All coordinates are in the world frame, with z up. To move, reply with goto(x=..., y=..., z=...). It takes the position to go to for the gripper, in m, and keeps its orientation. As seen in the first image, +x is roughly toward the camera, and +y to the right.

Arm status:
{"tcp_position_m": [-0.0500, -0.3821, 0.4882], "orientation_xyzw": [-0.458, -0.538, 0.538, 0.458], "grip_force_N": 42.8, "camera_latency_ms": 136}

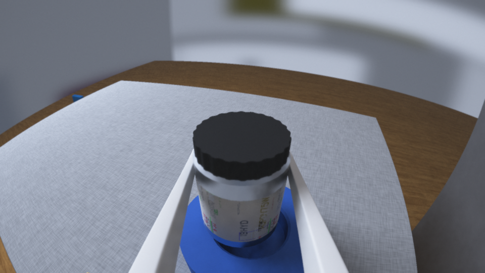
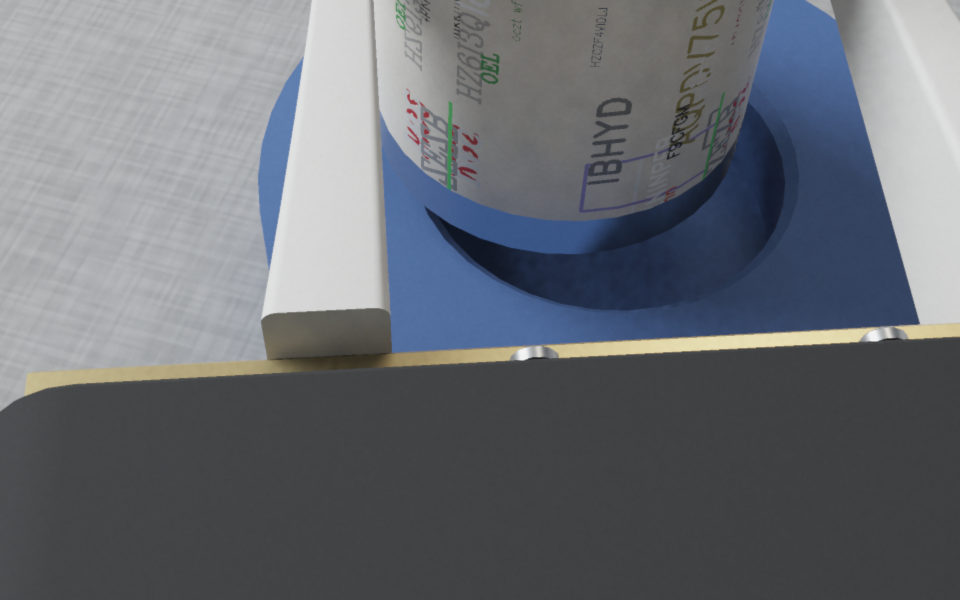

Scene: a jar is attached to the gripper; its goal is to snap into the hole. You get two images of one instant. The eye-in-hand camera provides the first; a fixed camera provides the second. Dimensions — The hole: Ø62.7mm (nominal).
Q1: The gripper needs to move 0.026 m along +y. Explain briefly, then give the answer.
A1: Now at [-0.0500, -0.3821, 0.4882]
Move by [0.0000, 0.0260, 0.0000]
x: -0.0500 + 0.0000 = -0.0500
y: -0.3821 + 0.0260 = -0.3561
z: 0.4882 + 0.0000 = 0.4882
So: goto(x=-0.0500, y=-0.3561, z=0.4882)
